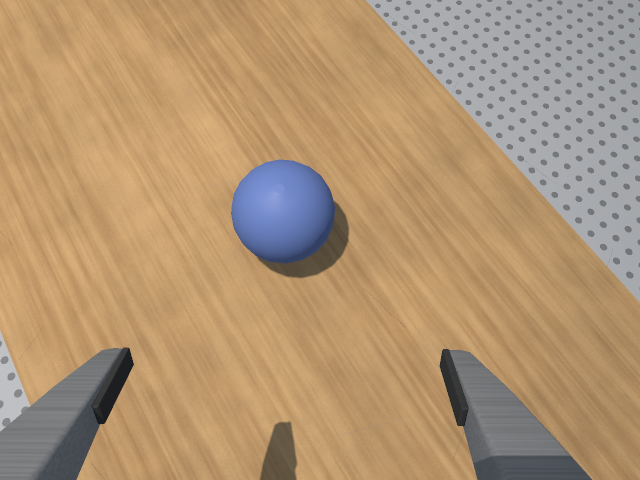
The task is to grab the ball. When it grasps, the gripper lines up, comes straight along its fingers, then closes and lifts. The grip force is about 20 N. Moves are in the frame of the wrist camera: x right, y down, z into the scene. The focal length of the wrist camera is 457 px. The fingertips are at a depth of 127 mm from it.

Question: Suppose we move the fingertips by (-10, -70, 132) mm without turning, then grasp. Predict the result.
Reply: It slips out of the fingers as they lift.
